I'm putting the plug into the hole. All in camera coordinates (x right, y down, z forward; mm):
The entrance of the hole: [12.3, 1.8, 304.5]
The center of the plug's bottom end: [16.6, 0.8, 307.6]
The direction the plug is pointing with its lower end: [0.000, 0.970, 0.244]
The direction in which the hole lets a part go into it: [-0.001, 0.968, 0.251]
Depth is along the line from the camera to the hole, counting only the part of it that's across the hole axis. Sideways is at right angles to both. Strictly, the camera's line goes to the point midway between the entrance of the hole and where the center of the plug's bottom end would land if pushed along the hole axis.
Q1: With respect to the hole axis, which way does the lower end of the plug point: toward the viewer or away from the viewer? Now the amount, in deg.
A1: 0 degrees

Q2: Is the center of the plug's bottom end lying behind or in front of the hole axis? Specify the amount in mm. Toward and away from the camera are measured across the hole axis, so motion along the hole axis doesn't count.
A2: 3.4 mm behind

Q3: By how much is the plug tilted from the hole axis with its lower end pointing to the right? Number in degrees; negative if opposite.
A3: 0

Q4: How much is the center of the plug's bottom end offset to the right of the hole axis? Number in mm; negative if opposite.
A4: 4.1
